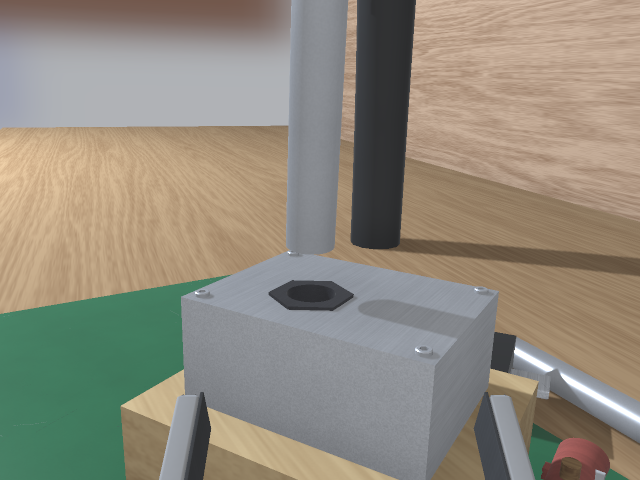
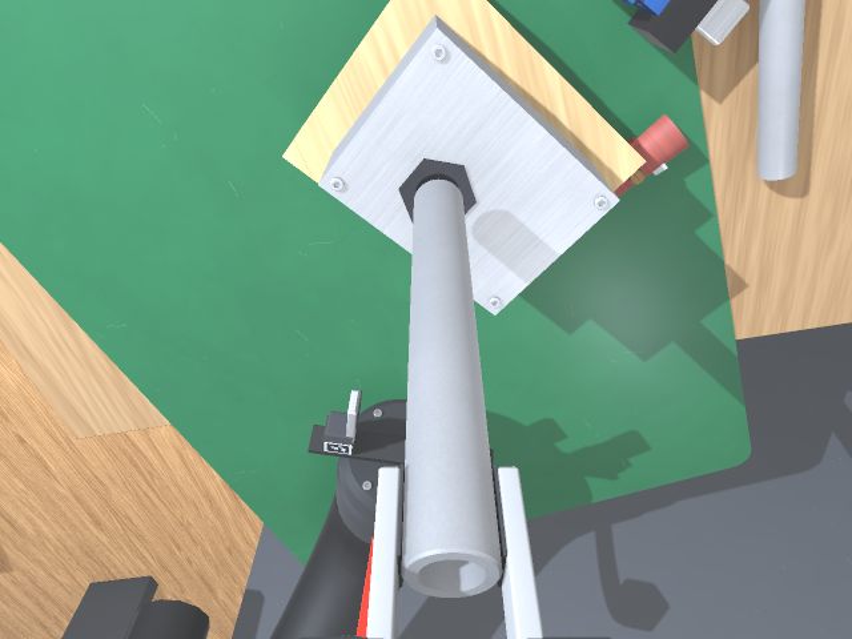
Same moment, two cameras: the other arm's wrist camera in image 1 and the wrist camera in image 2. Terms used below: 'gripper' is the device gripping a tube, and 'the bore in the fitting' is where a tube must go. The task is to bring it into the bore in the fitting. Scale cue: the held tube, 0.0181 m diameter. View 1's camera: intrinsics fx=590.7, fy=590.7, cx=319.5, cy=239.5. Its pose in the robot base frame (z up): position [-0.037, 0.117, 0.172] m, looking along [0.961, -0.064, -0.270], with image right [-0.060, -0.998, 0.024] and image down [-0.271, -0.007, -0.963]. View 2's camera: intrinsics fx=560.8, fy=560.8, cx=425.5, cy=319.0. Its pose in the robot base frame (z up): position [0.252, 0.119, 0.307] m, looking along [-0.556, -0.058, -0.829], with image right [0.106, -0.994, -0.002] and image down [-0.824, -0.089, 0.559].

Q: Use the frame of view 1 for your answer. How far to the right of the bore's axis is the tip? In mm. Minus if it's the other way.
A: -1

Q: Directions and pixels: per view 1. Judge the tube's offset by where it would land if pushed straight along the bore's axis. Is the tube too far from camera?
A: Yes

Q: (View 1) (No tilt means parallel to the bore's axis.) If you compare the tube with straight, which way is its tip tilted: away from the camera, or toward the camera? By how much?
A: Away from the camera, 6 degrees

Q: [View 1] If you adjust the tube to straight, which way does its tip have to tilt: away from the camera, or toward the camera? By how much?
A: Toward the camera, 6 degrees
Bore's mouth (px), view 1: (311, 293)
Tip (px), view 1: (310, 245)
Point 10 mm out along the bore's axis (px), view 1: (311, 267)
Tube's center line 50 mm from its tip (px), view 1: (315, 108)
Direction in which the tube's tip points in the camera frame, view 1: [-0.04, 0.93, 0.36]
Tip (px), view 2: (438, 202)
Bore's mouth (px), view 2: (437, 196)
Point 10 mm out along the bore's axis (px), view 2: (438, 206)
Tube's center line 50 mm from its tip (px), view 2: (441, 282)
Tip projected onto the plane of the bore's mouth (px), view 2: (437, 185)
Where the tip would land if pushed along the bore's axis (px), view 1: (309, 288)

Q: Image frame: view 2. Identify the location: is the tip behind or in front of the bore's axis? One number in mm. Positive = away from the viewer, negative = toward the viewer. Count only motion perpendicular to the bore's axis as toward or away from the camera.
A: -5

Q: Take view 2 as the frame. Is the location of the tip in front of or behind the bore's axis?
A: In front
